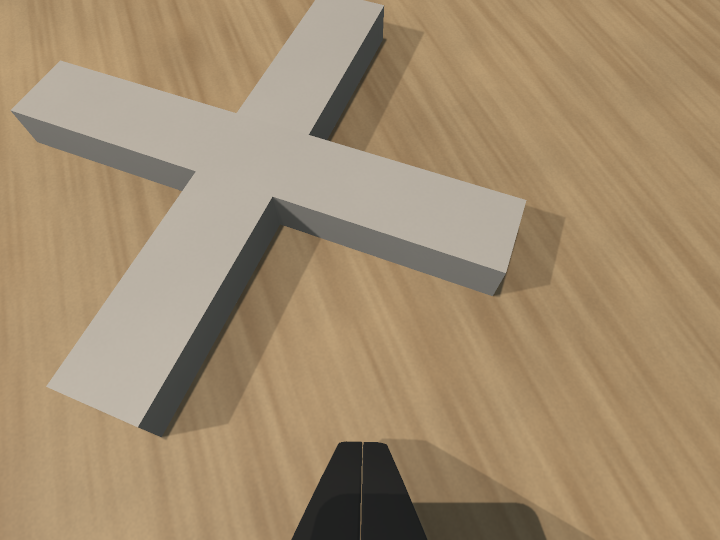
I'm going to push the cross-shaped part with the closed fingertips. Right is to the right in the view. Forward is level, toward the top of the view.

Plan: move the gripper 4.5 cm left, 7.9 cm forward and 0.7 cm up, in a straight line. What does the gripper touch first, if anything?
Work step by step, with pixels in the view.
Path of the gripper's tip: (362, 449) to (201, 144)
Height above the table: 0.6 cm to 1.2 cm
After 5.1 cm, a finger hits the cross-shaped part at (237, 254).
Answer: The cross-shaped part
